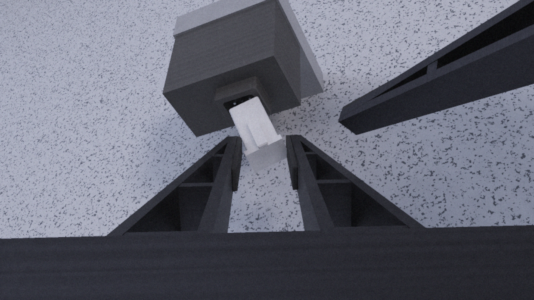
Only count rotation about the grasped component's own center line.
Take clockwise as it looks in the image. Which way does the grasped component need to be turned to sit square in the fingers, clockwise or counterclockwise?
Clockwise

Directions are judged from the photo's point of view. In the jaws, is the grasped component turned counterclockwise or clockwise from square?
Counterclockwise
